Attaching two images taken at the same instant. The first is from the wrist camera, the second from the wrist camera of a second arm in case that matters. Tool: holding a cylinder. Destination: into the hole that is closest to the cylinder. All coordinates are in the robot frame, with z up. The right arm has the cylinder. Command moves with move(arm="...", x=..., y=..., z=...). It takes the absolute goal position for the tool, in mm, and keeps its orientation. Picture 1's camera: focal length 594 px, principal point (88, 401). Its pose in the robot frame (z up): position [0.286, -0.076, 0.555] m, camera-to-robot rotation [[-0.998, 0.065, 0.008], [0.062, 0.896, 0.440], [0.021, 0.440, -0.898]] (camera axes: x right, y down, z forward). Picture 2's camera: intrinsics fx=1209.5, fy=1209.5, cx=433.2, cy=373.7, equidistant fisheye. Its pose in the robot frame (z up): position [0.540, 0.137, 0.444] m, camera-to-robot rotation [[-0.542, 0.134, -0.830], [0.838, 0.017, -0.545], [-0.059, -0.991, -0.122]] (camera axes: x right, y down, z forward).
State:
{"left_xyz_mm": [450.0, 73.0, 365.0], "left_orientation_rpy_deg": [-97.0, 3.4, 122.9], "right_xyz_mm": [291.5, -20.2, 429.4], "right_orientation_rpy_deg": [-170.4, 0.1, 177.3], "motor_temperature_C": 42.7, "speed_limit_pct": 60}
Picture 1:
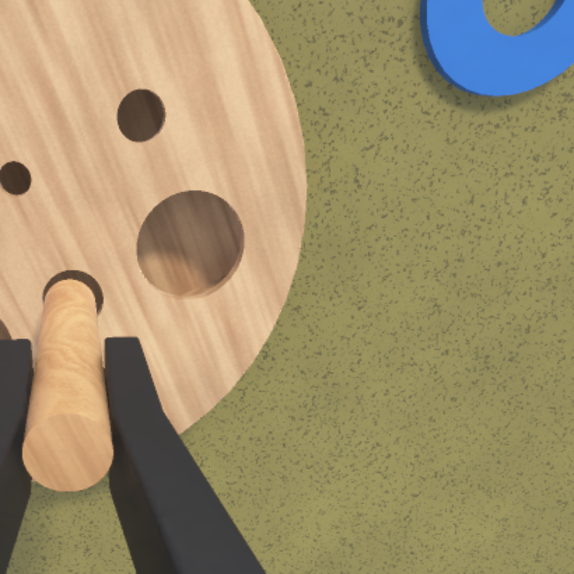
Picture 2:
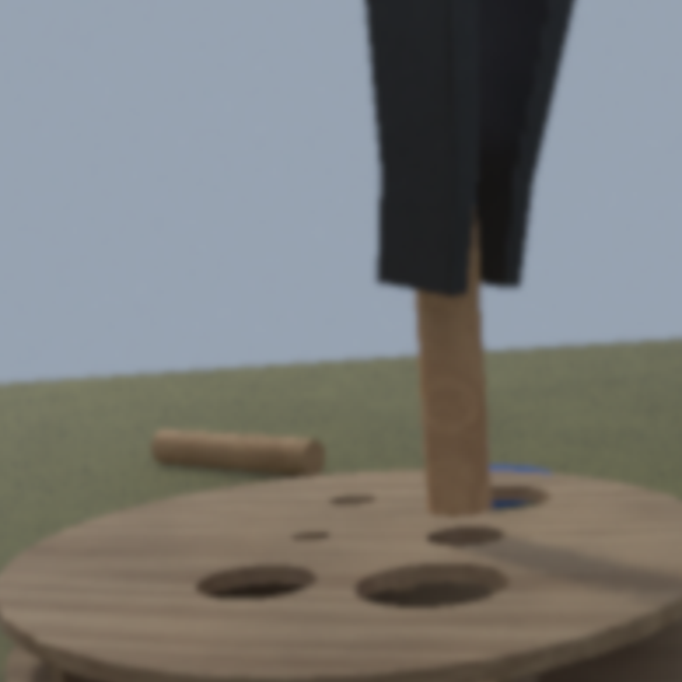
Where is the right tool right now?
[291.5, -20.2, 429.4]

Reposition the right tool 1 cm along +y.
move(arm="right", x=291.5, y=-10.2, z=429.4)

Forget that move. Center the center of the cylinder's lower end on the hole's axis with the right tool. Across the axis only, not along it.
move(arm="right", x=290.7, y=-19.5, z=429.4)
